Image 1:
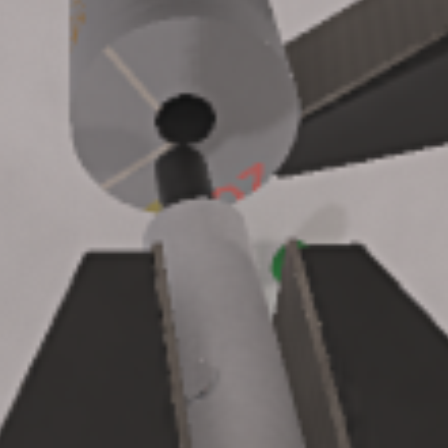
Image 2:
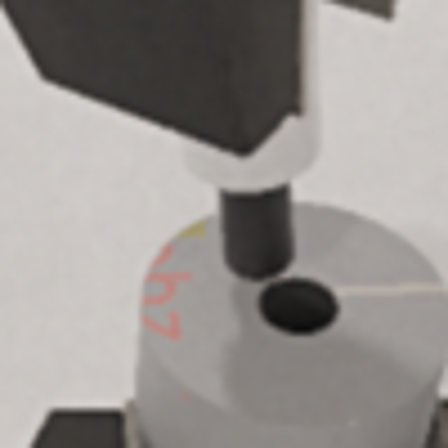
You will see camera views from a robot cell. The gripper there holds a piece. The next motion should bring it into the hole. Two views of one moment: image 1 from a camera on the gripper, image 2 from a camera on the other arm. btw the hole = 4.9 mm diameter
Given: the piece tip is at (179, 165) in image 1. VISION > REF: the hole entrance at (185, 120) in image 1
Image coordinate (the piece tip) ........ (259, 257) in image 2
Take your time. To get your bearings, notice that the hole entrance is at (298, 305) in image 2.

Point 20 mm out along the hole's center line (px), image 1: (206, 267)
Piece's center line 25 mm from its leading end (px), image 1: (228, 401)
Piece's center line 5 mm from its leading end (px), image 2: (254, 193)
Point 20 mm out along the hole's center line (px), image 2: (341, 26)
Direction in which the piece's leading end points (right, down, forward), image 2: [0.15, 0.86, 0.48]
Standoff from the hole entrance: 1.8 mm
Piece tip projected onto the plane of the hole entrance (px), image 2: (256, 279)
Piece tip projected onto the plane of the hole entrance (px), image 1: (178, 153)
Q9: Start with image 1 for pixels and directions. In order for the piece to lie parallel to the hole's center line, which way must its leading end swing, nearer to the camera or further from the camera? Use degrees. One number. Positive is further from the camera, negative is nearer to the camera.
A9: +8
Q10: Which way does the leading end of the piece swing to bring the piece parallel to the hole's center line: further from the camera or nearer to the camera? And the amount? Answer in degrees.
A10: Further, 8°
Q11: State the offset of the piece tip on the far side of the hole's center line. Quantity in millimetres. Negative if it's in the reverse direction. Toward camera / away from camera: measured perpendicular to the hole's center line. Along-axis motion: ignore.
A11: +3.0
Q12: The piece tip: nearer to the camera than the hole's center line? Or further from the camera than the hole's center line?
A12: Further
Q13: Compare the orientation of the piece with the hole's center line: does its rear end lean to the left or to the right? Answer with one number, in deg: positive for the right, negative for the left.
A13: +3
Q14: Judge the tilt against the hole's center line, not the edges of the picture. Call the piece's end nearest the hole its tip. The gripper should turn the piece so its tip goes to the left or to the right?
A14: So the tip goes to the right.
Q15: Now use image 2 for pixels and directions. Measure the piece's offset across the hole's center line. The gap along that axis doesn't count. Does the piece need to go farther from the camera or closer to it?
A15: Closer to the camera, by 1.7 mm.
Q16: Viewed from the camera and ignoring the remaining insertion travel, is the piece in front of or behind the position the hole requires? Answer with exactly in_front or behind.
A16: behind
